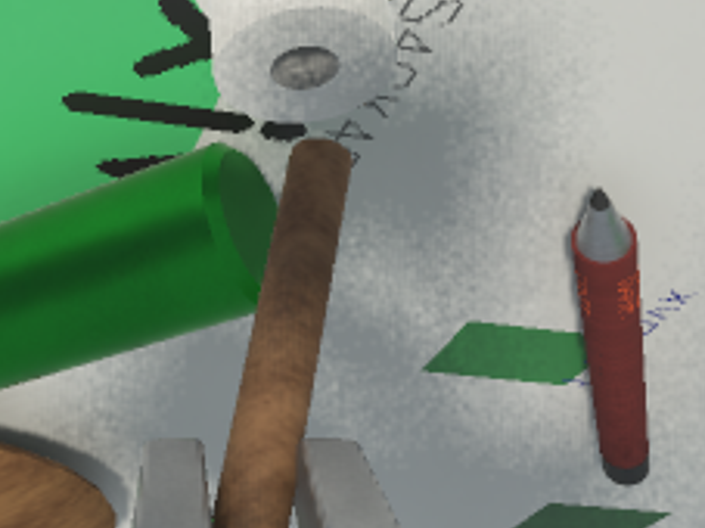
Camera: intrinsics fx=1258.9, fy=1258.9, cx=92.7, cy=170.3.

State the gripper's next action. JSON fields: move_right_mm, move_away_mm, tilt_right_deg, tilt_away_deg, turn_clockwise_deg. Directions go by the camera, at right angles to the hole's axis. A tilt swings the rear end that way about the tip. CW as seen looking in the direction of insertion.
{"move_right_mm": -0.6, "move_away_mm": -2.7, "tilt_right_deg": 13, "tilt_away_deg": 8, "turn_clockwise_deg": 0}
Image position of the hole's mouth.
x=304, y=68
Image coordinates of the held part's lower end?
x=320, y=158
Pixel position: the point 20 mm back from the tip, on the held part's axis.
x=294, y=293
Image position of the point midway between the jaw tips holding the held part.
x=247, y=469
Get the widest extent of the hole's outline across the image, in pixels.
70 px
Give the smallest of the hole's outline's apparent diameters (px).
43 px
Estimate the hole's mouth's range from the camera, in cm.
15.8 cm
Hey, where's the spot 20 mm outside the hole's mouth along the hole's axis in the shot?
x=321, y=204
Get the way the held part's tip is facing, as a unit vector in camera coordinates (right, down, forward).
[0.26, -0.74, 0.62]
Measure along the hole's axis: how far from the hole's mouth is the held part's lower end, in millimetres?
11.8 mm
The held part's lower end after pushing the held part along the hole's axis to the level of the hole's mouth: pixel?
x=311, y=81
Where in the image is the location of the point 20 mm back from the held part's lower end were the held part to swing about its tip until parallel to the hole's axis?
x=339, y=306
